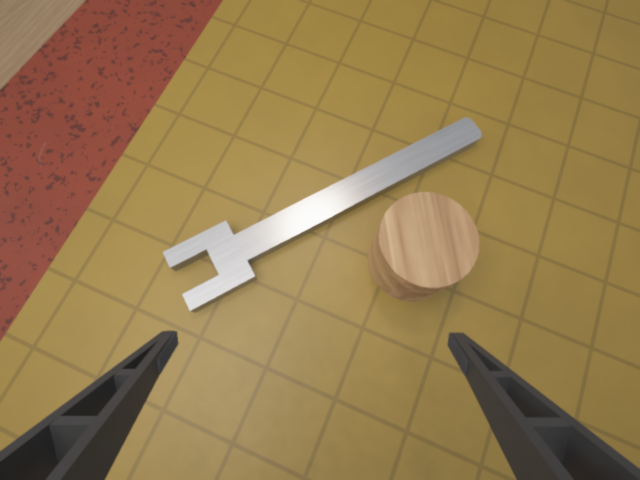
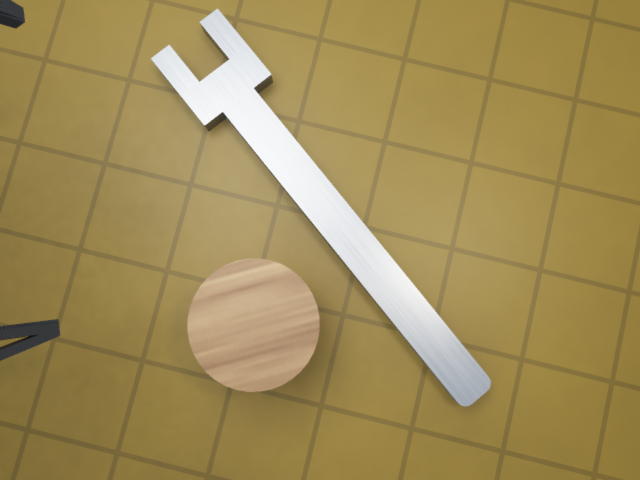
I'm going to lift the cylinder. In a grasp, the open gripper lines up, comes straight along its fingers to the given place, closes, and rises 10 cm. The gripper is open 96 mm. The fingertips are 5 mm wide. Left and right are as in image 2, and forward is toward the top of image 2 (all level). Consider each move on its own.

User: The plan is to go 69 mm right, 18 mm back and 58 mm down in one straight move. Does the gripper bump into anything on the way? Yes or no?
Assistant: Yes

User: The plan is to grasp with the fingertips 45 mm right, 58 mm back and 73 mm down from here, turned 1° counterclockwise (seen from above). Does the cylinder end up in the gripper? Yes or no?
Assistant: No

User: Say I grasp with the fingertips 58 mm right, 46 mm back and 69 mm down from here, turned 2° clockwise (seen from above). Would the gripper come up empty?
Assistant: No
